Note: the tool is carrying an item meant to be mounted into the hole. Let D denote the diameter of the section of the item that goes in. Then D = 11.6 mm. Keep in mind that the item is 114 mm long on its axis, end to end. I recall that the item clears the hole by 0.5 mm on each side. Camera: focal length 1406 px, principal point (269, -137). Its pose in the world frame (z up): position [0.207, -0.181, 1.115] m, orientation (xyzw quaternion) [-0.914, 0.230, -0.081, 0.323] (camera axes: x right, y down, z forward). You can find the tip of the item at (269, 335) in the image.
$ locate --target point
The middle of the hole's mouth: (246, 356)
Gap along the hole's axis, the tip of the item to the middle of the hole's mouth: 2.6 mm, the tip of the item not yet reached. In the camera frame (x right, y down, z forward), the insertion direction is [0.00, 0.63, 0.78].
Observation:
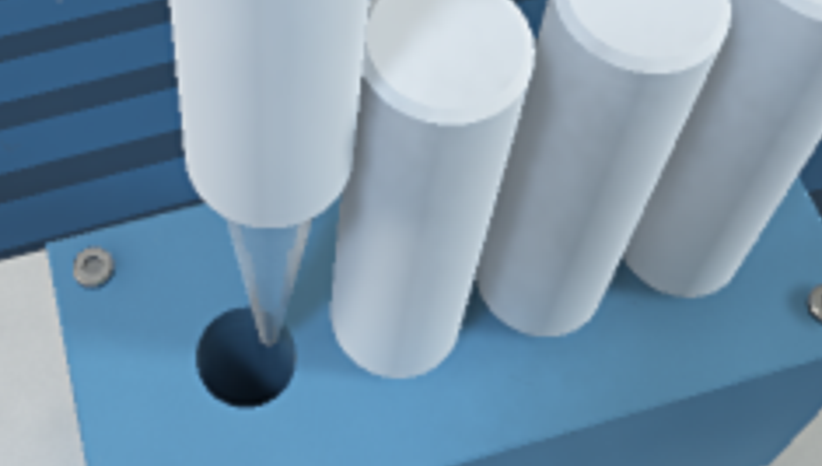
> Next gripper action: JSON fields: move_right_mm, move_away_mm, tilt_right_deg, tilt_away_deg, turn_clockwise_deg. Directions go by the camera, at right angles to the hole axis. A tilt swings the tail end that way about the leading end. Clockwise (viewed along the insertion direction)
{"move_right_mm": -2.9, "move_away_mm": -1.6, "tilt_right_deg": 0, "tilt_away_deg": 0, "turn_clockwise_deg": 0}
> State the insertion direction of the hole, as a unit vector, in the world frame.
[0.00, 0.00, -1.00]
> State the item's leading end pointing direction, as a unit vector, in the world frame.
[0.00, 0.00, -1.00]
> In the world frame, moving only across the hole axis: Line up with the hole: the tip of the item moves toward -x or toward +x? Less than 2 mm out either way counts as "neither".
-x
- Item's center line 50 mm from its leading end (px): (269, 144)
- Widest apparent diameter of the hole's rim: 101 px
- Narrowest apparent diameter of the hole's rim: 100 px
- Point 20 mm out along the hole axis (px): (244, 293)
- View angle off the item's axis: 20°
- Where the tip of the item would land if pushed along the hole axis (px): (269, 343)
